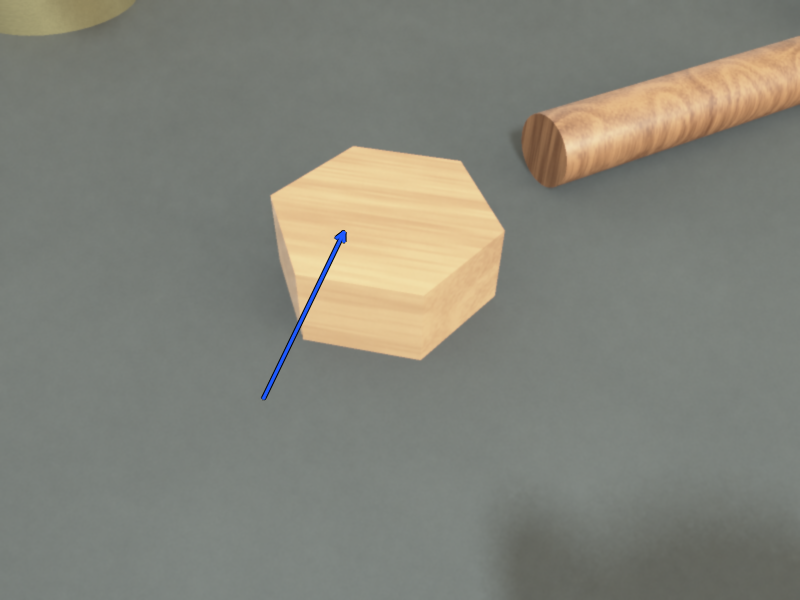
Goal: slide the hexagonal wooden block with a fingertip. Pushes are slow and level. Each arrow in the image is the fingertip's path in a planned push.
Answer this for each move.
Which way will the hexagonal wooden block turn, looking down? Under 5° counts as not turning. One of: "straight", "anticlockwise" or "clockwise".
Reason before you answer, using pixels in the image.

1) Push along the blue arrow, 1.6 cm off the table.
Center of mass: (384, 246)
Path: (263, 398) to (343, 232)
Looking along the push, its line passes 1.2 cm left of the center of mass.
Pushing on the left turns it clockwise.
Answer: clockwise
